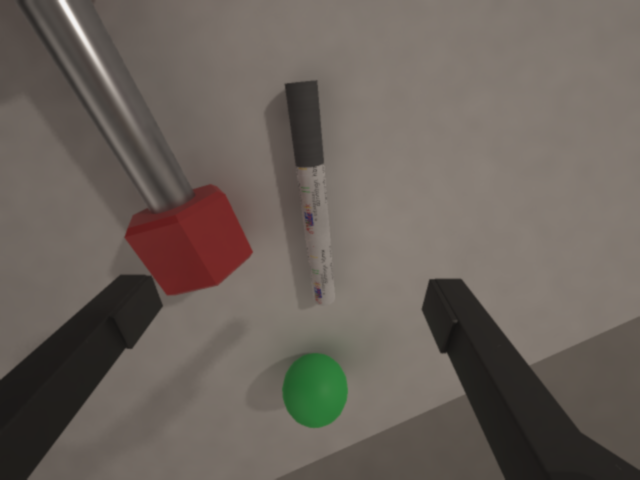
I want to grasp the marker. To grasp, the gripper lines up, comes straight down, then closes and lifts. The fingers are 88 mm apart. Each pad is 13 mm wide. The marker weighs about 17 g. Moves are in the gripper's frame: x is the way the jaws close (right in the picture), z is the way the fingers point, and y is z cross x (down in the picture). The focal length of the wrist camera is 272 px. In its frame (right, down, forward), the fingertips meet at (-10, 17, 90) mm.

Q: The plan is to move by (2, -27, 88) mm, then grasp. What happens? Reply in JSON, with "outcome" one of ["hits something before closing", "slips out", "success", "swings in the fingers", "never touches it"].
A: {"outcome": "success"}

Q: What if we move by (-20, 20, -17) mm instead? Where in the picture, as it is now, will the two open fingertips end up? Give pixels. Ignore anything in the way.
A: (83, 376) and (365, 380)

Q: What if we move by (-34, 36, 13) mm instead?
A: (121, 334) and (321, 337)

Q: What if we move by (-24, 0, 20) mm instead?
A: (125, 257) and (348, 259)

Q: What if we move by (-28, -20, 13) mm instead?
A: (79, 217) and (339, 220)
